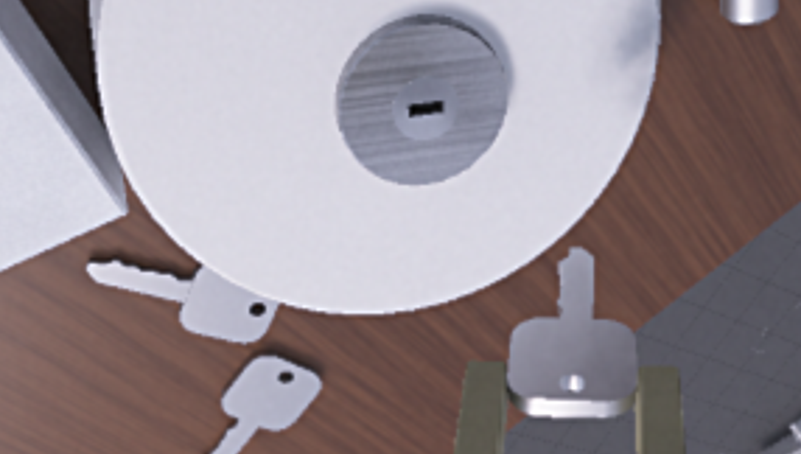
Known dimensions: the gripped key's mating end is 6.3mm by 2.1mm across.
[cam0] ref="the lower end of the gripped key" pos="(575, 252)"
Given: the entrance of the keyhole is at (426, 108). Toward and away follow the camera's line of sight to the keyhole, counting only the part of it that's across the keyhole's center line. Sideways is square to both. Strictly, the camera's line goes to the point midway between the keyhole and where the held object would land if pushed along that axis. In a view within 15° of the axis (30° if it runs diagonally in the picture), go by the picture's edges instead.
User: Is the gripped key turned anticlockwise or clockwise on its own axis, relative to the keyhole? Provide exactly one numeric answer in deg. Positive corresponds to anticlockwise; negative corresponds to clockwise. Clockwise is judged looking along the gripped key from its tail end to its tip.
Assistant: 2
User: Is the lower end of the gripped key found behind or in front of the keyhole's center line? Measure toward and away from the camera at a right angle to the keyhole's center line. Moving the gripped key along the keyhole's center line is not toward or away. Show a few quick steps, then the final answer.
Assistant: Tip at (575, 252), keyhole at (426, 108)
Gap along the axis ≈ 23.8 mm
Pushed straight in, it lands at (531, 186)
Its miss has a component of 123.1 px away from the viewer
Scale that way ≈ 4.56 px/mm
Offset = 123.1 / 4.56 = 27.0 mm
Final answer: Behind
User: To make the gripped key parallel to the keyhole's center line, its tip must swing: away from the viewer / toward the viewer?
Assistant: Toward
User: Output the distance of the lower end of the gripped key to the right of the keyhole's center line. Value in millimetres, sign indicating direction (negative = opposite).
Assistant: 8.8
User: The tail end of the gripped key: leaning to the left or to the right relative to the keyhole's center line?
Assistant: Left
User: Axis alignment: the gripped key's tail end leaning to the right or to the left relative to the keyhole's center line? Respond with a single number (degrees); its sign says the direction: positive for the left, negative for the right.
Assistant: 20
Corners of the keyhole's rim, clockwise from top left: (407, 104), (443, 100), (443, 112), (408, 117)
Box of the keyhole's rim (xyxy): [407, 100, 443, 117]
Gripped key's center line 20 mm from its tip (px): (573, 320)
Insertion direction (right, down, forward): [-0.34, -0.64, 0.69]
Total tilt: 22 deg
